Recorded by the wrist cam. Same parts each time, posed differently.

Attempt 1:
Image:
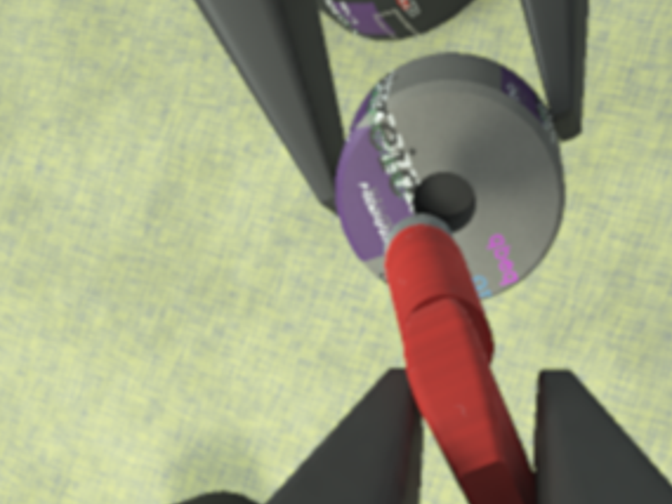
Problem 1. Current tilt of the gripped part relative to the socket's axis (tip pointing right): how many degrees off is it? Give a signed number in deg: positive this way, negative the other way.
-11

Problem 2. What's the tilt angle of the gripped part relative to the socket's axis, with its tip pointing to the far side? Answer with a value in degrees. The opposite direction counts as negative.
2

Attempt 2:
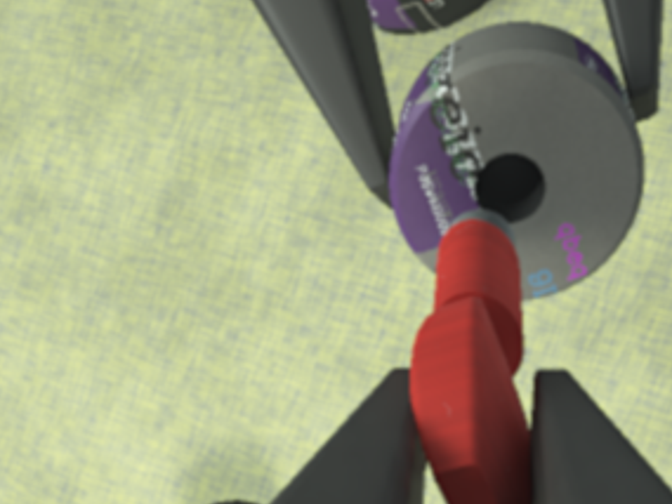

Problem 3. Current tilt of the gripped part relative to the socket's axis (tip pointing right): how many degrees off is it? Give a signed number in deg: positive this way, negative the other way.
0

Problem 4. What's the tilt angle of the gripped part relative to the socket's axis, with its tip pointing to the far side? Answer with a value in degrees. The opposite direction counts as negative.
-1

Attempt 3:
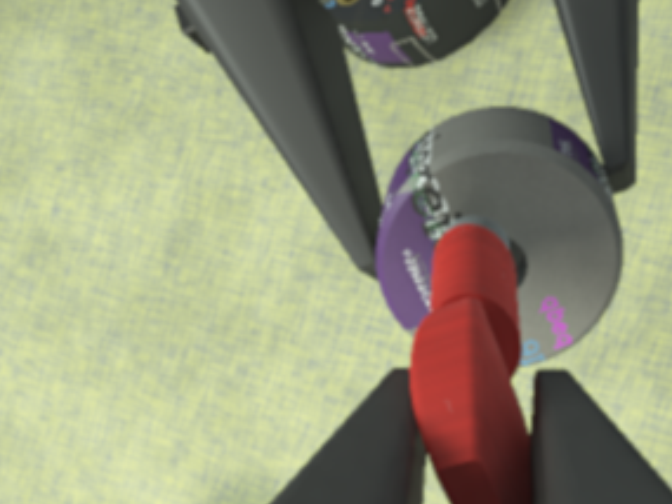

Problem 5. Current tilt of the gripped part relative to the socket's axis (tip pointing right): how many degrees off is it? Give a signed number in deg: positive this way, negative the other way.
-1

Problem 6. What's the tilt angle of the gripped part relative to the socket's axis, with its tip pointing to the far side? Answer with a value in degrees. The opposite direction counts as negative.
0
